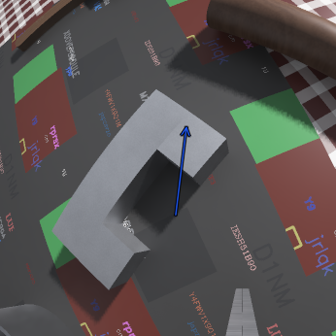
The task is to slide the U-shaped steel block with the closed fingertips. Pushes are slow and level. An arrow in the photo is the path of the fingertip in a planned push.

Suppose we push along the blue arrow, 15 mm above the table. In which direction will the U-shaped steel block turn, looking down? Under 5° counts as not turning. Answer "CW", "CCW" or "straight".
CCW
